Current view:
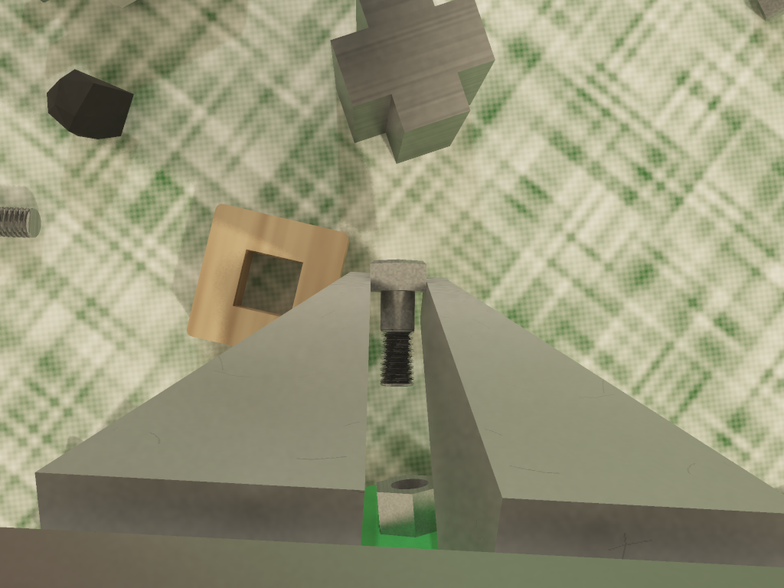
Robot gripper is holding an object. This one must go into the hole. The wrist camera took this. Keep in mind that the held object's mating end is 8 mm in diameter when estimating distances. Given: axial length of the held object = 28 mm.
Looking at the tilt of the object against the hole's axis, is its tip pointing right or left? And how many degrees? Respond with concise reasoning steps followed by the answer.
Tip at x=396, y=385
20 mm back along its center line: x=397, y=296
If it were straight, that would be at x=389, y=296
The difference has a component of 8.1 px right
At about 4.43 px/mm, that's 8.1 / 4.43 = 1.8 mm
Its tail end leans asin(1.8 / 20) = 5° that way, so its tip points left
So: Left, 5°

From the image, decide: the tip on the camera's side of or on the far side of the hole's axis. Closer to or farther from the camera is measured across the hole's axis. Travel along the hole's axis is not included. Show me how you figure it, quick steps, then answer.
Tip at x=396, y=385, hole at x=409, y=483
Gap along the axis ≈ 20.7 mm
Pushed straight in, it lands at x=404, y=477
Its miss has a component of 7.1 px away from the camera
Scale that way ≈ 1.15 px/mm
Offset = 7.1 / 1.15 = 6.2 mm
So: Far side

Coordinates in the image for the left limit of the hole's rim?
x=390, y=485

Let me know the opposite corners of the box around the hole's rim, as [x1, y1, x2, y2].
[390, 478, 428, 489]

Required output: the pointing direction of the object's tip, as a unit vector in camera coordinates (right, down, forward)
[-0.01, 1.00, -0.05]

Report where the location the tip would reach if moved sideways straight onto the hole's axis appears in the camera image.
x=401, y=388
